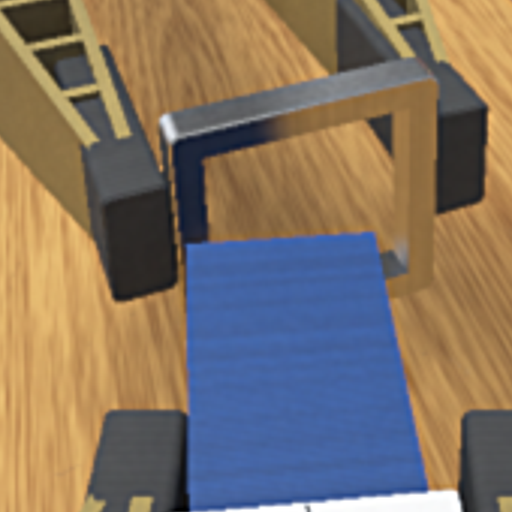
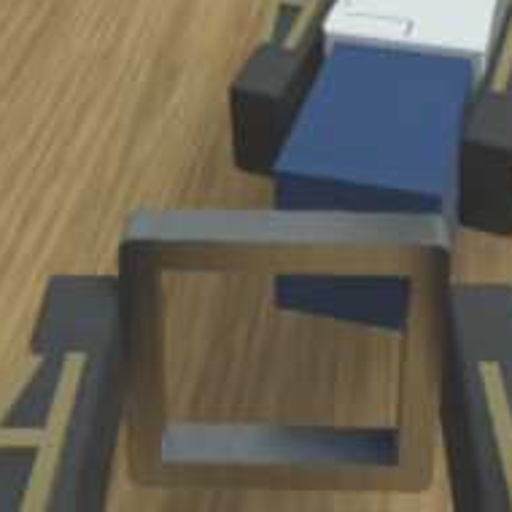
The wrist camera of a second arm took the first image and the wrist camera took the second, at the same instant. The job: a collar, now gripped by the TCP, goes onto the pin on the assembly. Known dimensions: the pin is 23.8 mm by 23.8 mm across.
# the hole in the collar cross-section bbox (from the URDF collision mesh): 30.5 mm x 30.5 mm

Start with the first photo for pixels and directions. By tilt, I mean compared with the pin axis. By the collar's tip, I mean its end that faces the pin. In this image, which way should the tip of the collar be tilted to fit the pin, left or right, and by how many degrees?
Left, 15 degrees

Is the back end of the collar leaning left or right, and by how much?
Left, 15°

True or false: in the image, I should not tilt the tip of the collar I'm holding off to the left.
False

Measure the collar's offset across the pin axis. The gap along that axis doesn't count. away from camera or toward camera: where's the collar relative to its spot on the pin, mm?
away from camera, 1.3 mm

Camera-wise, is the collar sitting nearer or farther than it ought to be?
farther

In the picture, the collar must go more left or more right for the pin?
More left

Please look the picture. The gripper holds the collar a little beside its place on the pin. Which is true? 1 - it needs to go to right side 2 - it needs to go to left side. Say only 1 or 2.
2
